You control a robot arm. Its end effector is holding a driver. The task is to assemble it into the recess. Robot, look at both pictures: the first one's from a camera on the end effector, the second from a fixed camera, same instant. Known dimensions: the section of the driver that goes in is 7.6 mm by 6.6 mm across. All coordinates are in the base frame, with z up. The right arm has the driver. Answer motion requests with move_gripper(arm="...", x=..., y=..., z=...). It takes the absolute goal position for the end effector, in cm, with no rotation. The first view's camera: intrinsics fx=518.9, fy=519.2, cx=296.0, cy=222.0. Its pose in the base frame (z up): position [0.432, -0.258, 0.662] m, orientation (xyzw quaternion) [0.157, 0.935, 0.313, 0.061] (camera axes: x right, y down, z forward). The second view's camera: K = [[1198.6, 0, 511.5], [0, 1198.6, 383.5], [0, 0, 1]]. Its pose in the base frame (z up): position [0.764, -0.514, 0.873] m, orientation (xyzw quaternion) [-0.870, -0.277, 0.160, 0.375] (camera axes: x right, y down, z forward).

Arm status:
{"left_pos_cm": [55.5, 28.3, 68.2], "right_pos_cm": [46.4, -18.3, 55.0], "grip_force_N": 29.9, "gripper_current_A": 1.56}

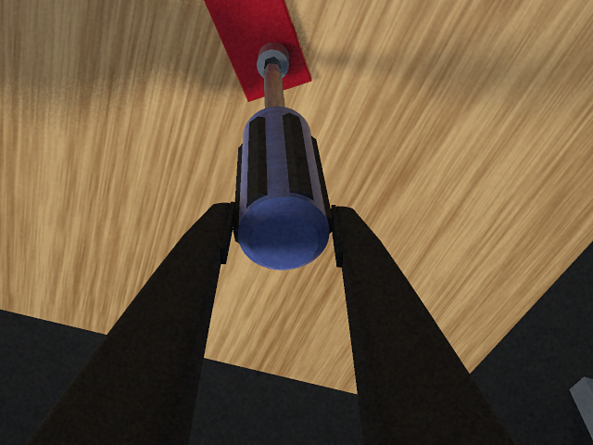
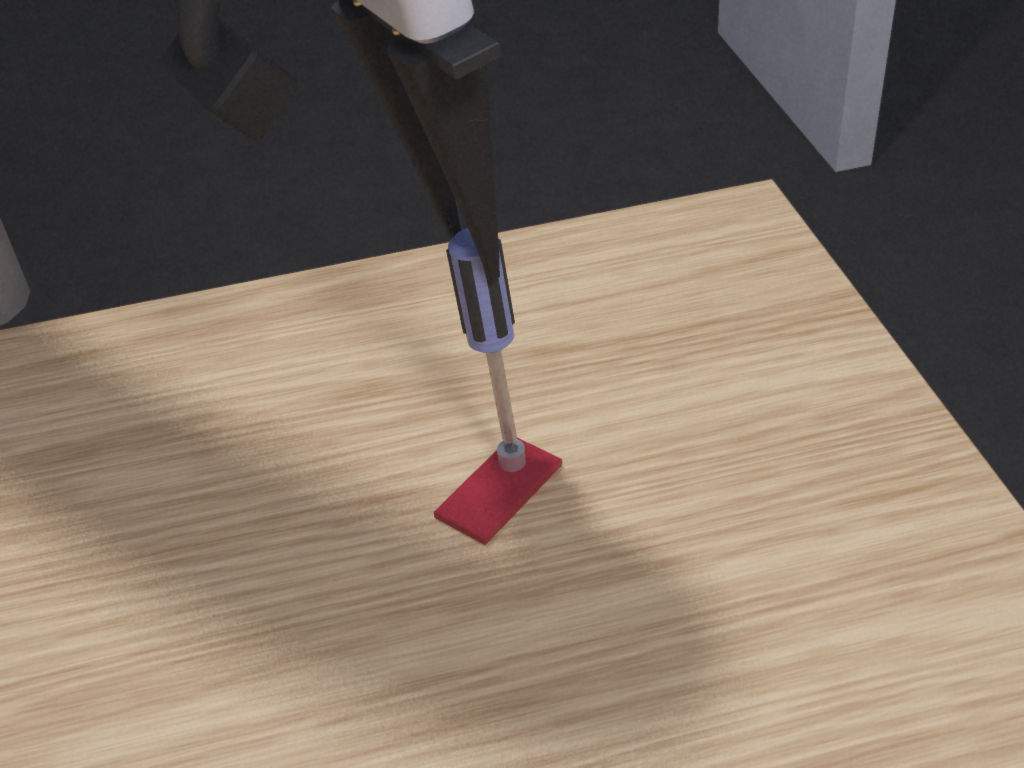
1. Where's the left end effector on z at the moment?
68.2 cm
